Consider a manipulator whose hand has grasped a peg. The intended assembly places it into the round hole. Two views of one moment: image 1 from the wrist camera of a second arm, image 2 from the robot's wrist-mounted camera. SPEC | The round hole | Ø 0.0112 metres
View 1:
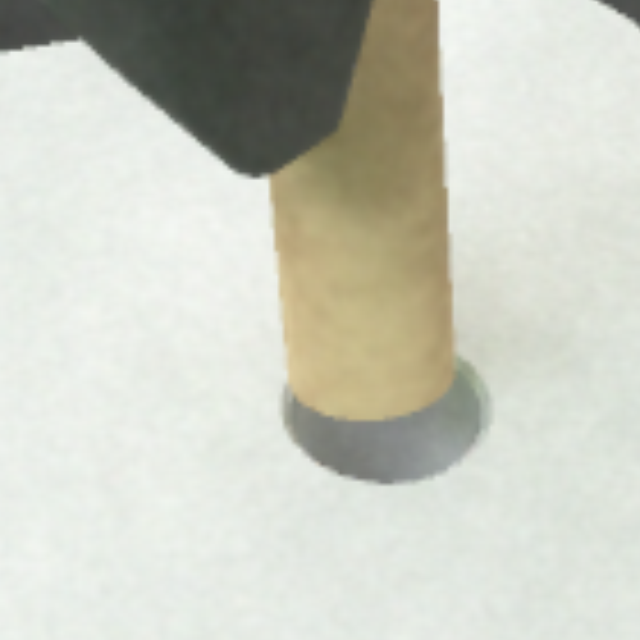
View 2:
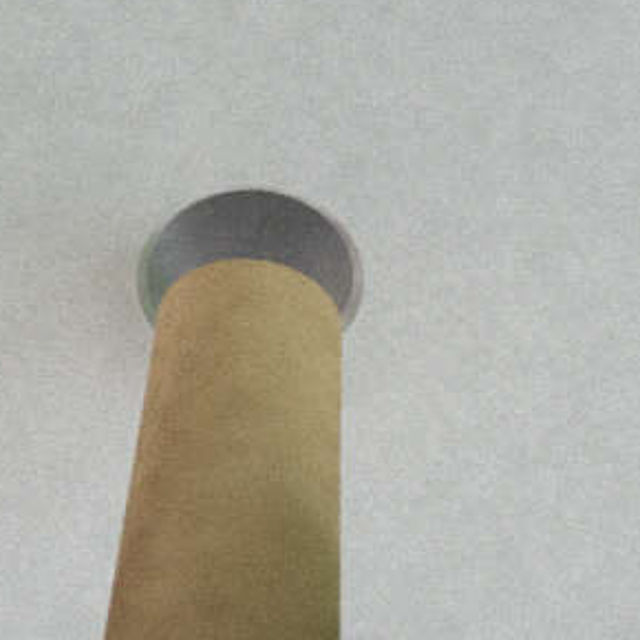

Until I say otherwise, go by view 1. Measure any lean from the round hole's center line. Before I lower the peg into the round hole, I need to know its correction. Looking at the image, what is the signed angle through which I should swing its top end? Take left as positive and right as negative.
-5.2°
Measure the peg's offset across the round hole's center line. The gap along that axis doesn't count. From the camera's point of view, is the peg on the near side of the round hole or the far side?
The far side.
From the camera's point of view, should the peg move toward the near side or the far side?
Toward the near side.
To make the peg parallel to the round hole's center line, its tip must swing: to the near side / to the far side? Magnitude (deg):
Far side, 9.8°
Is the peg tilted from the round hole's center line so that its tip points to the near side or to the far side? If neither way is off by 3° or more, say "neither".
Near side
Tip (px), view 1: [371, 371]
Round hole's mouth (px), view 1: [386, 406]
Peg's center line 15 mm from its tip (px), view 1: [355, 143]
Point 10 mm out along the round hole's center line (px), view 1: [392, 278]
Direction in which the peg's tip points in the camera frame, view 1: [0.05, 0.81, 0.59]
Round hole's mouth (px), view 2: [249, 284]
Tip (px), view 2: [249, 325]
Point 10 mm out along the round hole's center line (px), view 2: [250, 409]
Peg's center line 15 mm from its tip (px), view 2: [226, 587]
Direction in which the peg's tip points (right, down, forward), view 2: [0.12, -0.59, 0.80]
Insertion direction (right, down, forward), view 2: [0.06, -0.44, 0.90]
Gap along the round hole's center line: 2.0 mm
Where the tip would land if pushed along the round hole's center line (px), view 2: [248, 303]
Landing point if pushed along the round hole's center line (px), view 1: [370, 395]
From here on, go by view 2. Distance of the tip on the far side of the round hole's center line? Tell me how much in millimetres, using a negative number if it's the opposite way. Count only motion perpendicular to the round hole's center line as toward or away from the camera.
1.3
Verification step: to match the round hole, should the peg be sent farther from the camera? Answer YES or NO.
NO
